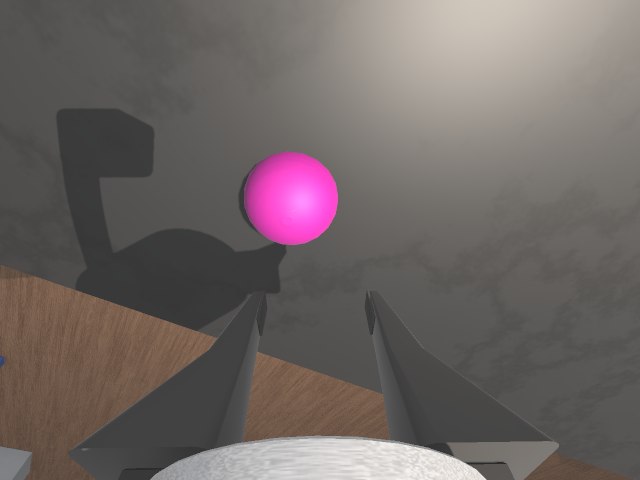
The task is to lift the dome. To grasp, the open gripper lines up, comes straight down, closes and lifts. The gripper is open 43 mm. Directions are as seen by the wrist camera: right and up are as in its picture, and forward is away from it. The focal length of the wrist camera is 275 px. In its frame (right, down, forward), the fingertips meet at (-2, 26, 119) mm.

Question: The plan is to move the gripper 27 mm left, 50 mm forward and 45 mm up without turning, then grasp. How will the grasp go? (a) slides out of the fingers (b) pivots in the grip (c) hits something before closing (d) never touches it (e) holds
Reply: c
